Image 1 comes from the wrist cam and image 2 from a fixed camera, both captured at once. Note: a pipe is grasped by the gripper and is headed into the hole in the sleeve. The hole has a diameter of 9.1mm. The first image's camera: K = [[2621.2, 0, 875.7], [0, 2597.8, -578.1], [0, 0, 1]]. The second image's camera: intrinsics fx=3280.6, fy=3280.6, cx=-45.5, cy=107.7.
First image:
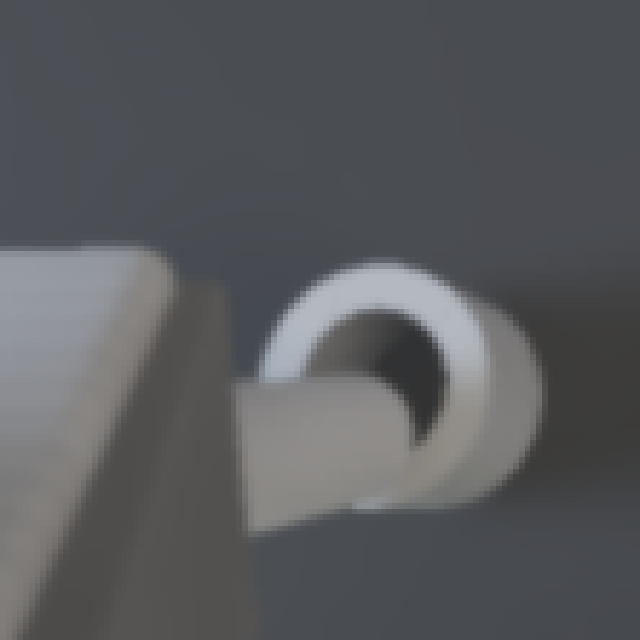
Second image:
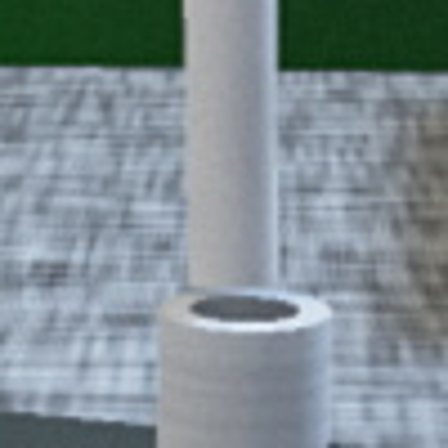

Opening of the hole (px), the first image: (373, 384)
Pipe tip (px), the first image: (350, 438)
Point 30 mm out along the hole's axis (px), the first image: (258, 359)
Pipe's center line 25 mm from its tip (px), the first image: (247, 456)
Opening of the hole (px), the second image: (244, 309)
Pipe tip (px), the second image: (232, 280)
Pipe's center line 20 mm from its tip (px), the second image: (230, 38)
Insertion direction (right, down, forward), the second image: [0.00, 0.98, 0.19]
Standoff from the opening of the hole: 1.6 mm
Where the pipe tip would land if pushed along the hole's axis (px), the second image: (232, 300)
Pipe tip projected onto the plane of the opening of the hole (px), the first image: (356, 439)
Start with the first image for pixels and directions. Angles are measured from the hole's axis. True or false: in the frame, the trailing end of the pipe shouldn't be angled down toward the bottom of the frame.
True
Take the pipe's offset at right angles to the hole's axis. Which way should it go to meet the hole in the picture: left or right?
Right
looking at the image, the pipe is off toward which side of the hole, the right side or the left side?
the left side
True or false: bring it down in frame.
False
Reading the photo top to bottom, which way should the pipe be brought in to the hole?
Toward the top
